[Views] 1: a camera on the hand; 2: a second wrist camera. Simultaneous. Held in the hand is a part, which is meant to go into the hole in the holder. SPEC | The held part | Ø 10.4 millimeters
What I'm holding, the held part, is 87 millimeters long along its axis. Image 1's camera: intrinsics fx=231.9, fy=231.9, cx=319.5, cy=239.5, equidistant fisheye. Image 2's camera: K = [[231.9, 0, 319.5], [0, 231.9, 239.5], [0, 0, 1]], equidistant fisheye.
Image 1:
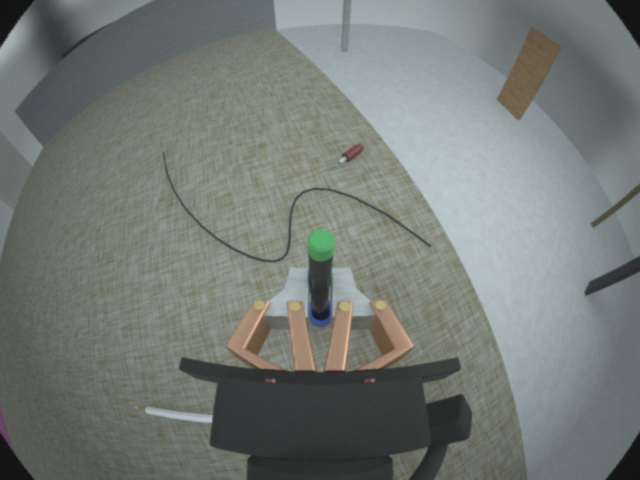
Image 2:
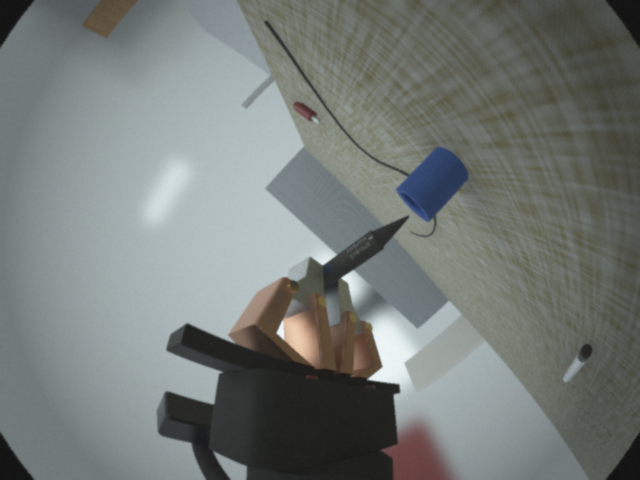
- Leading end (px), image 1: (318, 312)
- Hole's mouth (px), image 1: (320, 311)
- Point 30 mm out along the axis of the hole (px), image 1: (320, 305)
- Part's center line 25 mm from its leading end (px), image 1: (319, 300)
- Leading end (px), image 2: (409, 216)
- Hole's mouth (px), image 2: (412, 205)
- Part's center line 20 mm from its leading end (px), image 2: (373, 242)
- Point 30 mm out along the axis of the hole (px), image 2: (365, 252)
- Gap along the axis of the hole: 5 mm
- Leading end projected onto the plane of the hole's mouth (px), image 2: (416, 208)
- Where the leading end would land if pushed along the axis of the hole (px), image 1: (318, 313)

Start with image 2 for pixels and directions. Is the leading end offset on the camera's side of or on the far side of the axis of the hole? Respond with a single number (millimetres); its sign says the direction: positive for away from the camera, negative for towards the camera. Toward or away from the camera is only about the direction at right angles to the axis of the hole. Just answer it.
0

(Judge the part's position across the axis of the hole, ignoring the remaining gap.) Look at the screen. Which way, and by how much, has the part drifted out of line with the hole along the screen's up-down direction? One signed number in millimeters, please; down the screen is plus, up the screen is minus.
+2 mm

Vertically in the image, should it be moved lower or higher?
Higher

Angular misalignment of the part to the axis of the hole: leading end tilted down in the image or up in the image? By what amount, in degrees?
Down, 9°

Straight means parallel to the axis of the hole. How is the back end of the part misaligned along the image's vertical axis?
Tilted up

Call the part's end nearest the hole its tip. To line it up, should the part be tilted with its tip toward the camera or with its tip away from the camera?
Tilt it 8° with its tip away from the camera.

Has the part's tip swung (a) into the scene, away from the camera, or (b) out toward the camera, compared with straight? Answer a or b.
b

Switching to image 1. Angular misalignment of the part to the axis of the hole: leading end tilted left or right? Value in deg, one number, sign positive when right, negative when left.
-1

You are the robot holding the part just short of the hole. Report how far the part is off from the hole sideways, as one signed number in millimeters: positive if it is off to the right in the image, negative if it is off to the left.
-1 mm

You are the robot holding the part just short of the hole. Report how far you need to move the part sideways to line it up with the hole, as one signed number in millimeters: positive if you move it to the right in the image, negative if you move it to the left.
+1 mm
